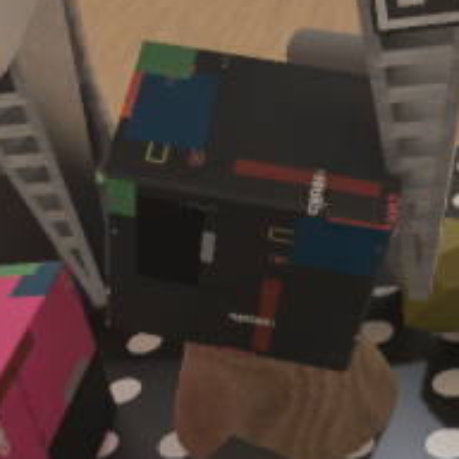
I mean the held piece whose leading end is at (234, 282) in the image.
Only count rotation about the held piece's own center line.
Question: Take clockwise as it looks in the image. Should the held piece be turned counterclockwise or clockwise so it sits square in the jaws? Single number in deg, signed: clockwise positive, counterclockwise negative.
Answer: -21
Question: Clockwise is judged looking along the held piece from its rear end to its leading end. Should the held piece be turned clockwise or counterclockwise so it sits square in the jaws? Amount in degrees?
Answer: clockwise, 21°
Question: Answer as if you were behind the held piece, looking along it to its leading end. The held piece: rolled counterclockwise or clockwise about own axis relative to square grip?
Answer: counterclockwise
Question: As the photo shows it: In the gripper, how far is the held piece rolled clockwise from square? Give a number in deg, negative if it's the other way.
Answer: 21
